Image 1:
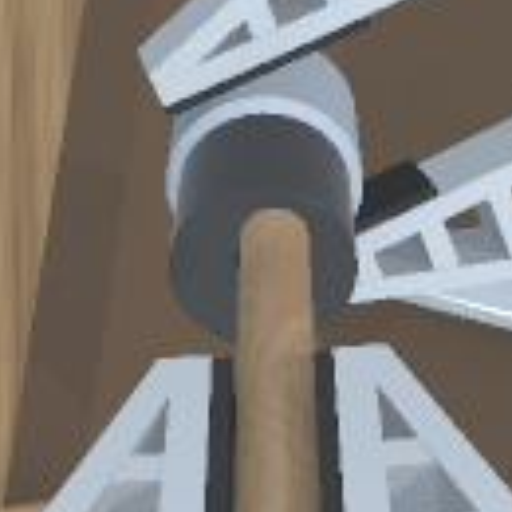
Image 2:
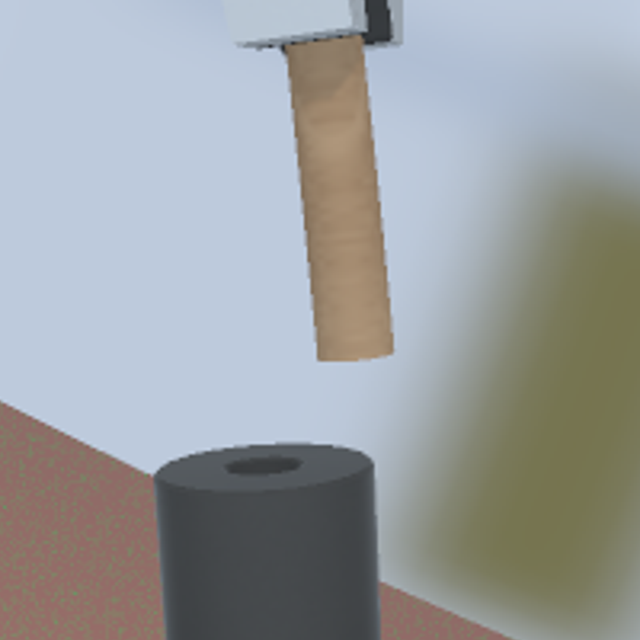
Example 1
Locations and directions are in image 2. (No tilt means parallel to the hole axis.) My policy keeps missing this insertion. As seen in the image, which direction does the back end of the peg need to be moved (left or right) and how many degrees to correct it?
Right, 2 degrees
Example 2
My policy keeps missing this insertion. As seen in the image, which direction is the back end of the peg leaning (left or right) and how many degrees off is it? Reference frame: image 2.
Left, 2 degrees
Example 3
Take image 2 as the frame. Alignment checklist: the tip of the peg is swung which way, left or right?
right
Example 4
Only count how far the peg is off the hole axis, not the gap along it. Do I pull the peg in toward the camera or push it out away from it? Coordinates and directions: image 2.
Push it out away from the camera, 5 mm.
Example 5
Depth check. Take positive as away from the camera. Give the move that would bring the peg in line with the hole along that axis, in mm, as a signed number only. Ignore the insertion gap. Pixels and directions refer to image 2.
+5
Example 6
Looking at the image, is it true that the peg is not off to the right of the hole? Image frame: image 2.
No
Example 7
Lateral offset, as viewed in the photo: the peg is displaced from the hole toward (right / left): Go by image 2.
Right
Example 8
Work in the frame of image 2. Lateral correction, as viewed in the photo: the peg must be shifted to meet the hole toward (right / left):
Left
